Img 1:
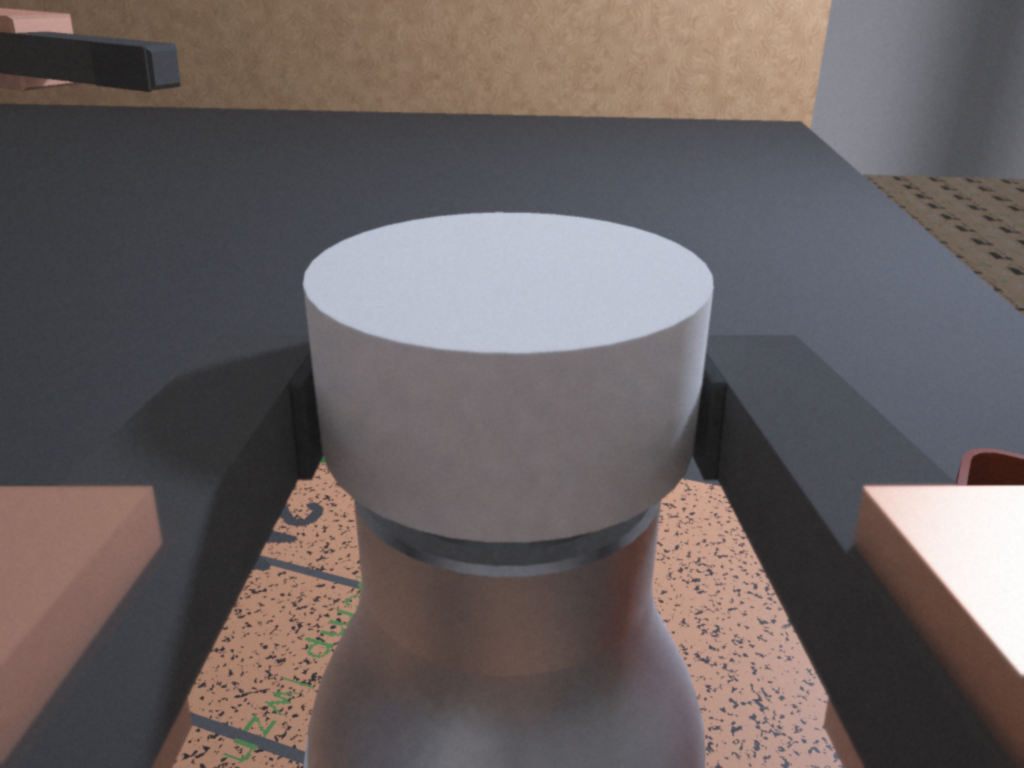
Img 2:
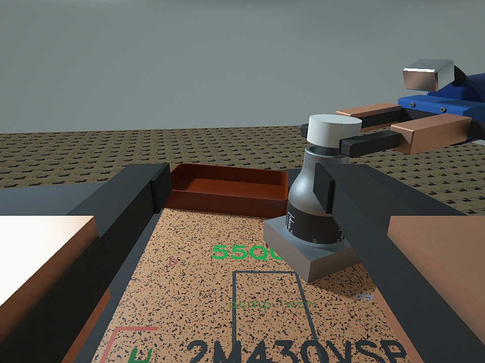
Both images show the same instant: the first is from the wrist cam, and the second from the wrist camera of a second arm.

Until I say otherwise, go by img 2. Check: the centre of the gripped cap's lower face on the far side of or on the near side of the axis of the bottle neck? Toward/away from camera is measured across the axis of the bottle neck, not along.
far side
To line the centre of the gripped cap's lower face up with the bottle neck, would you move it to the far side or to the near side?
near side
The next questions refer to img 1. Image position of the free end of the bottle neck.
[507, 470]
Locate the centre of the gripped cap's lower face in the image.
[507, 430]
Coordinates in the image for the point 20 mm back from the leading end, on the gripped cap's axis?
[508, 278]
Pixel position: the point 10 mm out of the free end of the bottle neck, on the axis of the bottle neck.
[507, 405]
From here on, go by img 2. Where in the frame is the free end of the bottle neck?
[327, 150]
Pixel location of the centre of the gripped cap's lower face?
[331, 141]
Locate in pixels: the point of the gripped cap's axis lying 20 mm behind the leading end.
[335, 120]
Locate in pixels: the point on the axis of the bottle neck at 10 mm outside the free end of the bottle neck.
[328, 140]
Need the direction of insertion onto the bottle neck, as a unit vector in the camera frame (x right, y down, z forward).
[-0.03, 0.92, 0.39]
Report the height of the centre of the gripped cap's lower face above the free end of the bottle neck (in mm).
8 mm
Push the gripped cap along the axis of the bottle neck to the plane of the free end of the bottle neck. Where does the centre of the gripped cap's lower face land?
[330, 150]
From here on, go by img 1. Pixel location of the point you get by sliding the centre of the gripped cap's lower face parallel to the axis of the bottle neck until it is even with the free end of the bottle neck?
[507, 485]
